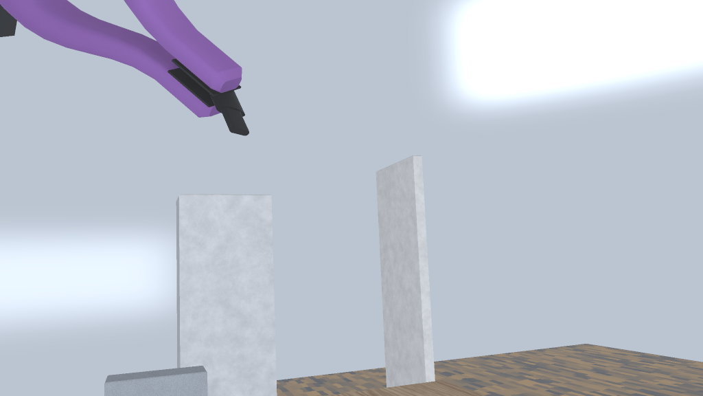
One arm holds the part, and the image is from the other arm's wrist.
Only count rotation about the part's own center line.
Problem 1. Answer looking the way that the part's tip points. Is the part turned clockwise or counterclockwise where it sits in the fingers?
counterclockwise
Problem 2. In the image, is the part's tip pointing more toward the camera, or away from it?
toward
